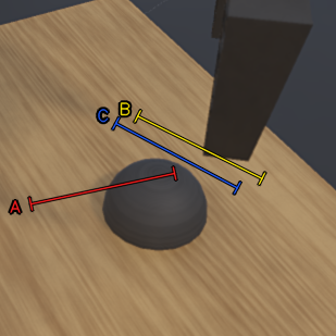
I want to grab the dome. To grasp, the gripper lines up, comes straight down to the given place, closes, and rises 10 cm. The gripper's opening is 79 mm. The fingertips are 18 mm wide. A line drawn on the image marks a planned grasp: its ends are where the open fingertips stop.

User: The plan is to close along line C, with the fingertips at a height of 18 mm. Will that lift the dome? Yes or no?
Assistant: No
